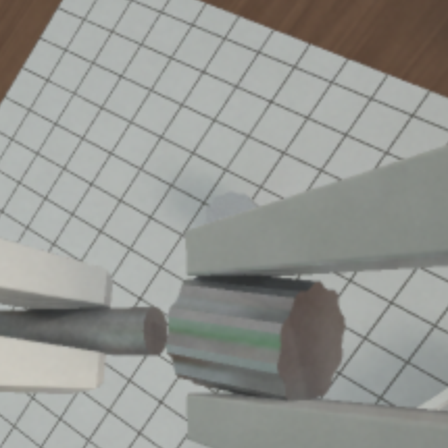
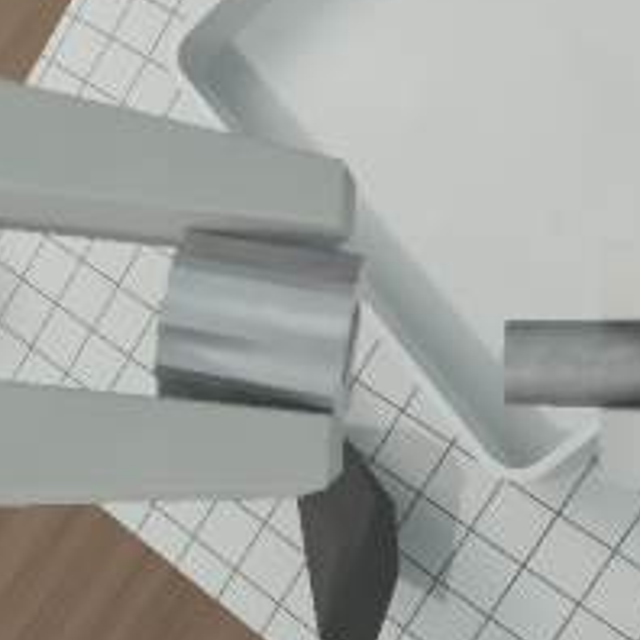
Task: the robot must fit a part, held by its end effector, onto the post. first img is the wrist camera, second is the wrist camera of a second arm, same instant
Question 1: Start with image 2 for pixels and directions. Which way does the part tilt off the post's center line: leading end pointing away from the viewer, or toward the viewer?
away

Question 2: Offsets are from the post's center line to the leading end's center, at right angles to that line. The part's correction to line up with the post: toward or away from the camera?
Away

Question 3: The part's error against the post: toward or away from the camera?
Toward

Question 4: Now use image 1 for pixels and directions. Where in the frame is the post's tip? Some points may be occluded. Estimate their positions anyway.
(155, 331)

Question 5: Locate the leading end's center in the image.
(201, 327)

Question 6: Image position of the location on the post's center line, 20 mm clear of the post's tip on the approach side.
(285, 331)

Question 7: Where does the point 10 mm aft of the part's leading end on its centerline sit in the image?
(268, 337)

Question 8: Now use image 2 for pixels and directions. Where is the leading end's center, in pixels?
(350, 344)

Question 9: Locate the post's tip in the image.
(506, 362)

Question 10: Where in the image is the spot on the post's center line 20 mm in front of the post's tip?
(292, 359)

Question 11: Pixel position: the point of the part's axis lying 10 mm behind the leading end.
(240, 324)

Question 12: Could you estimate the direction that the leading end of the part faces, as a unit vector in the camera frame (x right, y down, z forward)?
[0.94, 0.17, -0.28]

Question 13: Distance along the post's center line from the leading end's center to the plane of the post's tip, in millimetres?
12.5 mm

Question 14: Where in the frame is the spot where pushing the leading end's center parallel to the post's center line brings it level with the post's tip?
(497, 345)

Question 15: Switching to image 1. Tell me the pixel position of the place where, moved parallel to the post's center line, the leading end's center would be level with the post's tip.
(121, 327)

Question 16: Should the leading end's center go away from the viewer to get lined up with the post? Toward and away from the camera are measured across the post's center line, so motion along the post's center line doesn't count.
yes

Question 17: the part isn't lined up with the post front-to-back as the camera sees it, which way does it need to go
back, away from the camera

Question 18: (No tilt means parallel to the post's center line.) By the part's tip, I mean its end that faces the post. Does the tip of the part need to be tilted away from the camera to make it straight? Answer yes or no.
no

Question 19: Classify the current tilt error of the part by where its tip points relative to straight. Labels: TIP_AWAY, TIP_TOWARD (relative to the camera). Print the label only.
TIP_AWAY
